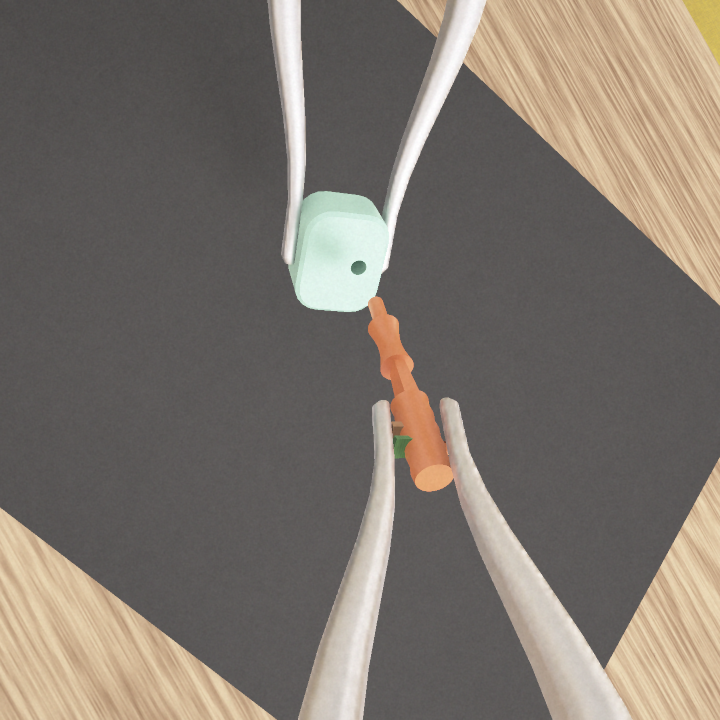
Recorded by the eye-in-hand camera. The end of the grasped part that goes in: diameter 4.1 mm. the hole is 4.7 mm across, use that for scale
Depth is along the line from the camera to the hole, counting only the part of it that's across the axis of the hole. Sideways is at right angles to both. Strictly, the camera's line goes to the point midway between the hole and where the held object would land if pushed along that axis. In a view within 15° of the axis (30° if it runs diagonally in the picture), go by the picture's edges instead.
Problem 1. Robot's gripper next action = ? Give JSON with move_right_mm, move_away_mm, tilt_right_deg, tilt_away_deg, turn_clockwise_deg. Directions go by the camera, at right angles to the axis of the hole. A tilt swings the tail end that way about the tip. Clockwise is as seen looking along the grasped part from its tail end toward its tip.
{"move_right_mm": -0.2, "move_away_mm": -0.3, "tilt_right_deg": 4, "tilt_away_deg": -4, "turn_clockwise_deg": 0}
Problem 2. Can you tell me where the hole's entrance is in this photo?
(358, 267)
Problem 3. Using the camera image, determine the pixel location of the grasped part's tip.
(375, 302)
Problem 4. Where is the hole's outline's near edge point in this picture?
(355, 261)
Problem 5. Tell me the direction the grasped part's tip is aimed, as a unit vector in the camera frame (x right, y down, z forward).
[-0.17, -0.64, 0.75]
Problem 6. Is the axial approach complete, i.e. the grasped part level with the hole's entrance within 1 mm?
No
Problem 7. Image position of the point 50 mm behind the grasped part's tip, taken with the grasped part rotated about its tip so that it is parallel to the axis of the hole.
(428, 420)
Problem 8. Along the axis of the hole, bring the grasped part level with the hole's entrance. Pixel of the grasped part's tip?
(359, 268)
